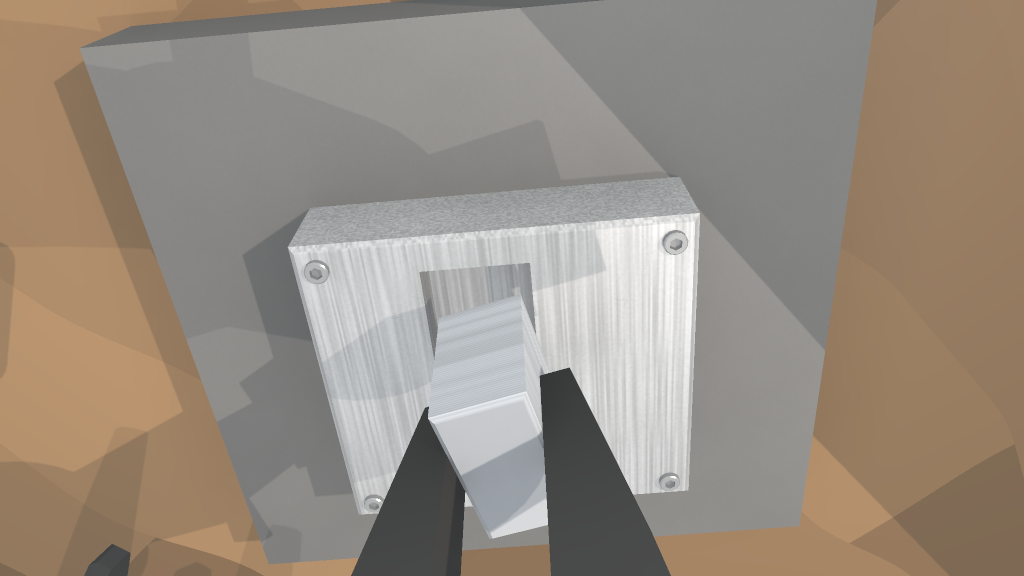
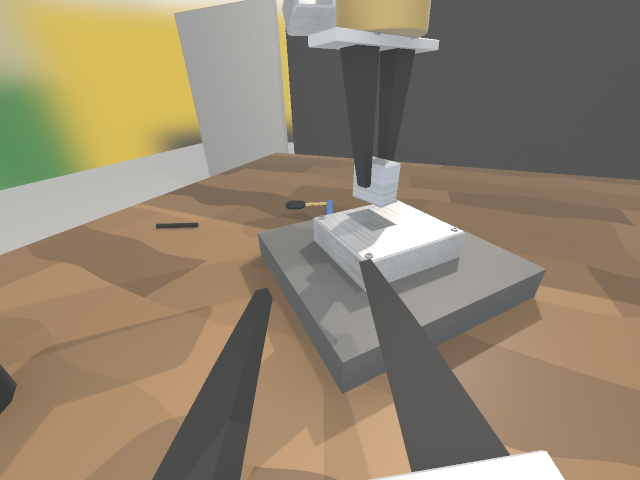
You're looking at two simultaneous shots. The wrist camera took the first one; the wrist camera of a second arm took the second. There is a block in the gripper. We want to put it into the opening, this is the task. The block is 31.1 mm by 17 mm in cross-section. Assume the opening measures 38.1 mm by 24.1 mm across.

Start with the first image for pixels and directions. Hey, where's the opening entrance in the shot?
[483, 340]
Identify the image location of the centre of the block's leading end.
[504, 362]
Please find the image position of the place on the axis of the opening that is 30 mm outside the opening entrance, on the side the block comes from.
[480, 426]
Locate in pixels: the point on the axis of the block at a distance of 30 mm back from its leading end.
[506, 466]
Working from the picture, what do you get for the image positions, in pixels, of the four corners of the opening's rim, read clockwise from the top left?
[419, 271], [530, 262], [541, 402], [442, 410]
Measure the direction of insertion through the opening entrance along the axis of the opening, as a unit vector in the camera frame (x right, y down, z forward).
[-0.02, -0.50, 0.87]
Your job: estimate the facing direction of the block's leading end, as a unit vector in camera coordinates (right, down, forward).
[-0.03, -0.52, 0.85]
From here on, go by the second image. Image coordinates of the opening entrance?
[369, 219]
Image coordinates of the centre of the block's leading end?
[373, 199]
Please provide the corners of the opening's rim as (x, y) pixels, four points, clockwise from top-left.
[345, 213], [368, 208], [396, 224], [371, 231]
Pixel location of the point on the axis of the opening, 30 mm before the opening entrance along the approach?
[372, 183]
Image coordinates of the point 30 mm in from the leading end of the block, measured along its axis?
[376, 163]
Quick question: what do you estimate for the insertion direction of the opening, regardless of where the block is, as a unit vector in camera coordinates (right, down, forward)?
[0.03, 0.87, 0.48]
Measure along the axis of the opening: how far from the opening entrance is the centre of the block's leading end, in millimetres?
14.7 mm
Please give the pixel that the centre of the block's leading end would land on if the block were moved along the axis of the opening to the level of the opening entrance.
[372, 216]
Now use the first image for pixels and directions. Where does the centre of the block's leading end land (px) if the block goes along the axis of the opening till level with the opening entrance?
[504, 325]
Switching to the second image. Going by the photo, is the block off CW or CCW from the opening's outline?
It's off 13° CCW.
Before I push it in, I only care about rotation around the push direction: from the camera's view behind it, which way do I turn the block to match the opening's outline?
Clockwise
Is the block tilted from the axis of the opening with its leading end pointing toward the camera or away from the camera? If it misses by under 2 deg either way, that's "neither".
neither
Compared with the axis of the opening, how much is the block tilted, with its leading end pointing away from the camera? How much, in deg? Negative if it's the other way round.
1
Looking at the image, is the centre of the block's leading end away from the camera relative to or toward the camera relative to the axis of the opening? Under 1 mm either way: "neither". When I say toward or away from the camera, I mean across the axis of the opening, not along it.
away
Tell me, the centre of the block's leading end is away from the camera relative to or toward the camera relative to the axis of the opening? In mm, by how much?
away, 6.0 mm
